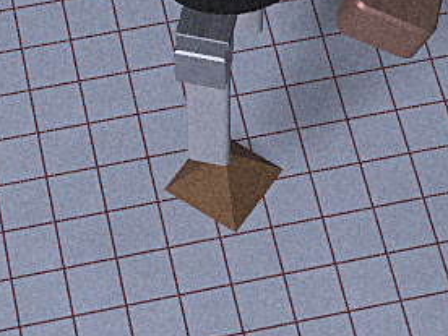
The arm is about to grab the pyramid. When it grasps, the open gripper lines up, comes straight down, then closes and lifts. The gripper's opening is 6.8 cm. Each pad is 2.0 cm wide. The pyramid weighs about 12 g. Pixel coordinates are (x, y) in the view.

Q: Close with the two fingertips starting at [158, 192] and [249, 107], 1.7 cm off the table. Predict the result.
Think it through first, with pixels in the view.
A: Way in: clear.
The fingers overlap it by 0.8 cm from their tips.
They meet a corner or a slope.
That's too steep for friction to hold.
Answer: It slips out of the fingers as they lift.
